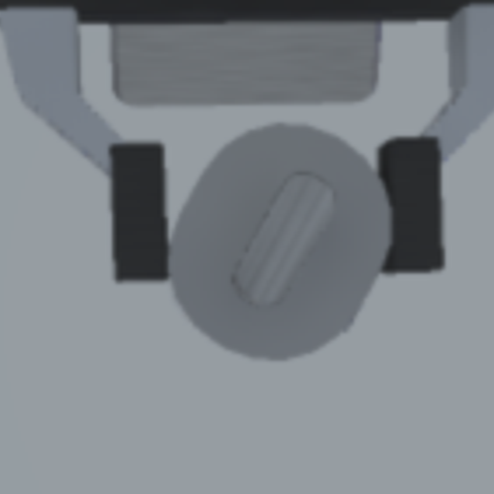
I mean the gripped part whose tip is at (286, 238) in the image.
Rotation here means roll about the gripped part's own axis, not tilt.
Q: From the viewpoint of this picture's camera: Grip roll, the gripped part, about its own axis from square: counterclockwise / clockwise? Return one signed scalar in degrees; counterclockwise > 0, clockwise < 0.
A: -31
